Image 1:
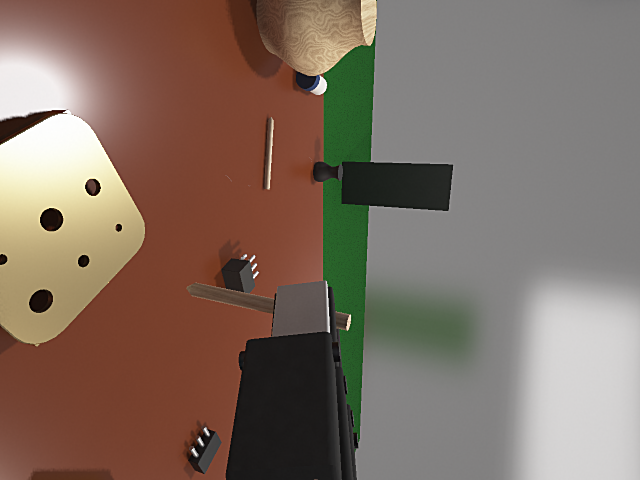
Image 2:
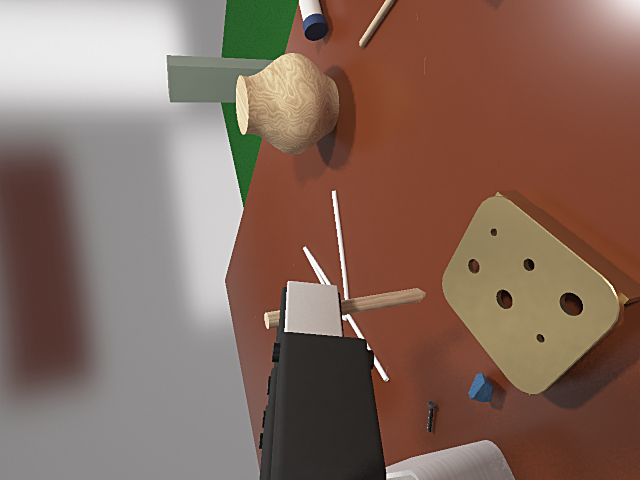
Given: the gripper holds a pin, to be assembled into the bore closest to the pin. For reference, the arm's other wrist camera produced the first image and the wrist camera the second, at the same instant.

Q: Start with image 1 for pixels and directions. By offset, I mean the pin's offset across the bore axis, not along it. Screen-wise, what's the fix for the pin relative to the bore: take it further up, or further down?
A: Take it further up on the screen.
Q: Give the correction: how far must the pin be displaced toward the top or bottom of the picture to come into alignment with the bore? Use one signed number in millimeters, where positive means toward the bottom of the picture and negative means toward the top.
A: -4 mm
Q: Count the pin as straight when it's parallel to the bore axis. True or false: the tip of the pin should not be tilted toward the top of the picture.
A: True
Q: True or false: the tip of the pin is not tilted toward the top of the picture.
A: False
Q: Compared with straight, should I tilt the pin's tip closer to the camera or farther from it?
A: Farther from the camera.
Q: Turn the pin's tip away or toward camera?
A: away
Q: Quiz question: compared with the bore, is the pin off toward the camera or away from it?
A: Toward it
